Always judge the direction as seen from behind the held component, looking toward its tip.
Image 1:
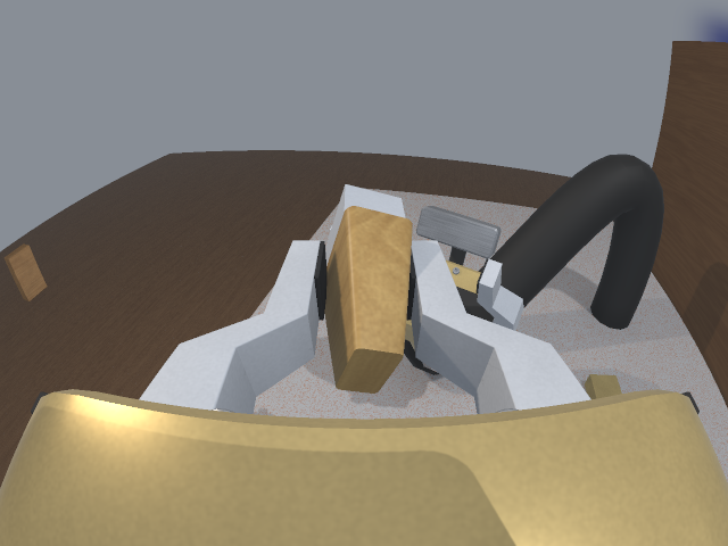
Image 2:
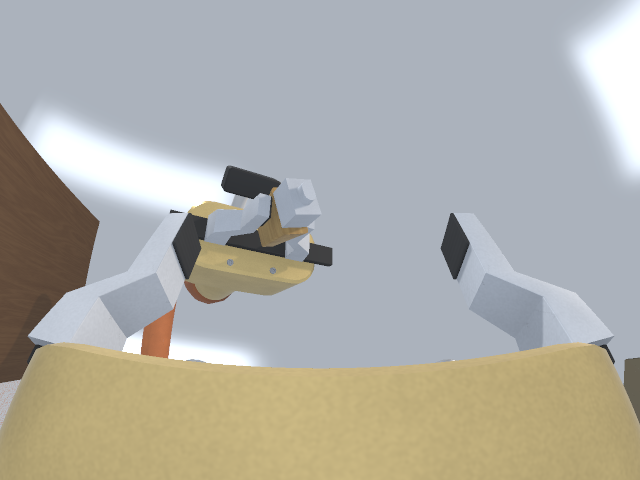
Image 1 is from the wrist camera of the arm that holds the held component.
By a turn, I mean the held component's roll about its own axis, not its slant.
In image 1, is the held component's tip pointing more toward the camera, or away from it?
Away
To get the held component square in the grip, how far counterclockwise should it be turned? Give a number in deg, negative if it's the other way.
17
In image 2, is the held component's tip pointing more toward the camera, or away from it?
Toward
